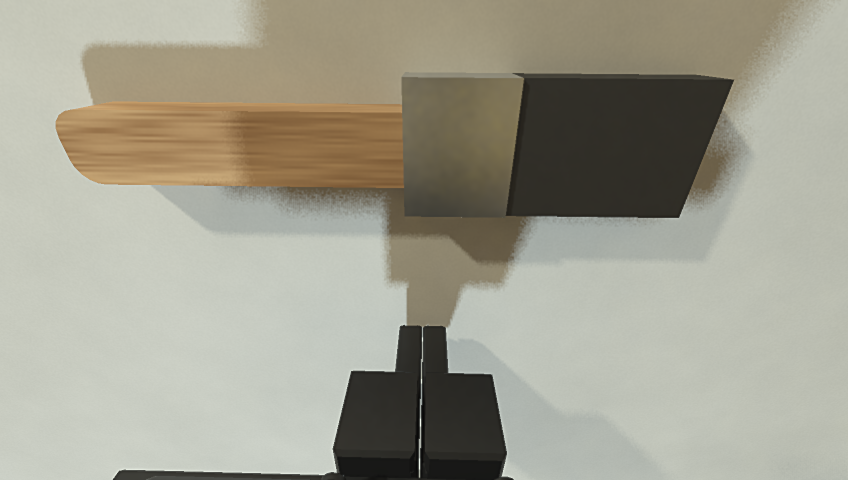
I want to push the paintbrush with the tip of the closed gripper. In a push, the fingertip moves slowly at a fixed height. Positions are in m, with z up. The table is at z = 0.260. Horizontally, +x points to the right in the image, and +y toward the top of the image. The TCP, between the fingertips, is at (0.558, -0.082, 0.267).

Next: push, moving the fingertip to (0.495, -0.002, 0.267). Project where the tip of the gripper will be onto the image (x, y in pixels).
(155, 91)

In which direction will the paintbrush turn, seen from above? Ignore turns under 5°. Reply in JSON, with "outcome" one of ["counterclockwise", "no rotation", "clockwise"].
{"outcome": "clockwise"}
